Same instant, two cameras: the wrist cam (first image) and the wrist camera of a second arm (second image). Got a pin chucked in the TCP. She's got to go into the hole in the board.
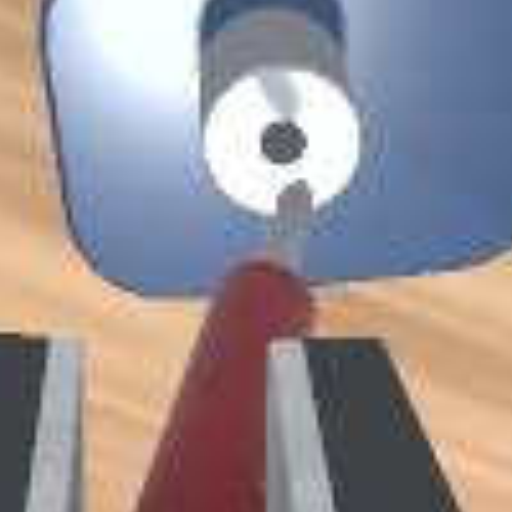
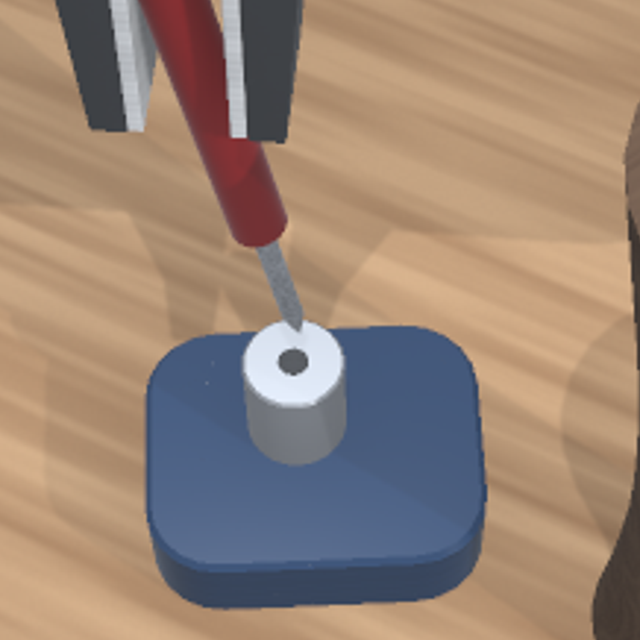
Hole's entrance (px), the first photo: (282,142)
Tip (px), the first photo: (301,179)
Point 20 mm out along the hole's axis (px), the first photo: (300,246)
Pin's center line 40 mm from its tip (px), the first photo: (226,439)
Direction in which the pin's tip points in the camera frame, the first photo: [0.20, -0.25, 0.95]
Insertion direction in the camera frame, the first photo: [0.02, -0.27, 0.96]
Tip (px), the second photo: (299,332)
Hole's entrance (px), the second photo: (293,361)
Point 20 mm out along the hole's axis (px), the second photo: (288,278)
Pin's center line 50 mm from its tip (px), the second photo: (203,77)
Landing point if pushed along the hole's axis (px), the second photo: (301,362)
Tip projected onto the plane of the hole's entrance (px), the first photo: (295,143)
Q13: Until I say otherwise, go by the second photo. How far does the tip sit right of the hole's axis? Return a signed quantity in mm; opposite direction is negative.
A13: 1
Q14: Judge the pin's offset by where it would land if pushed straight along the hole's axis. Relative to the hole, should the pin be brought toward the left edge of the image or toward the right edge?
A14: It should be brought toward the left edge.
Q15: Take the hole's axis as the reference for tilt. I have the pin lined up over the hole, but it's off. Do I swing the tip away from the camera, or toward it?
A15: Away from the camera.
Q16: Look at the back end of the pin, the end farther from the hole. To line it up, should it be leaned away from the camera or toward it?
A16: Toward it
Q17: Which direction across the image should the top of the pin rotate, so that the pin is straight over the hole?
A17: Right
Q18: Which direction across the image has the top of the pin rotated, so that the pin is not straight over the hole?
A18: Left
